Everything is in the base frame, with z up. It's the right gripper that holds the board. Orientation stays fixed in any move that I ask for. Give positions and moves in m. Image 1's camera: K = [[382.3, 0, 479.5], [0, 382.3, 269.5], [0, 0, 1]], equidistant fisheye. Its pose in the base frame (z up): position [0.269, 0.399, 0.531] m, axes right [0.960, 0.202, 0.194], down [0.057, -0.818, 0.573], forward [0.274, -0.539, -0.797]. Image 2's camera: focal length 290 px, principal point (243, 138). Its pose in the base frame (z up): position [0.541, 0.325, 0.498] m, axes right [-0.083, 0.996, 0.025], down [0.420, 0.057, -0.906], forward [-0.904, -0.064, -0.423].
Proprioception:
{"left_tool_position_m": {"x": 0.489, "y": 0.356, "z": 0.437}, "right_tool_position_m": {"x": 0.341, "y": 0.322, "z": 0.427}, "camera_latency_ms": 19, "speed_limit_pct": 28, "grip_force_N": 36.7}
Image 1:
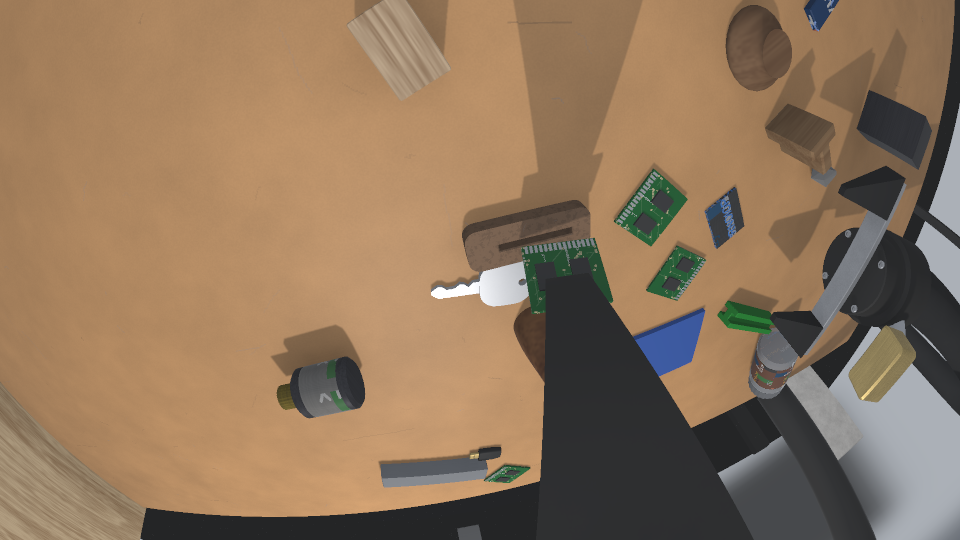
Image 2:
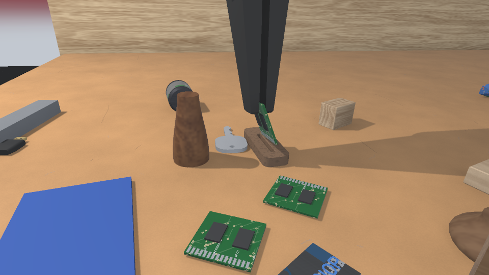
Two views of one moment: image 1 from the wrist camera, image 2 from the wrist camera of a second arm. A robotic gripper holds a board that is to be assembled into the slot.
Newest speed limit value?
28%

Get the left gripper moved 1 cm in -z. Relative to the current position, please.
{"x": 0.000, "y": 0.000, "z": -0.010}
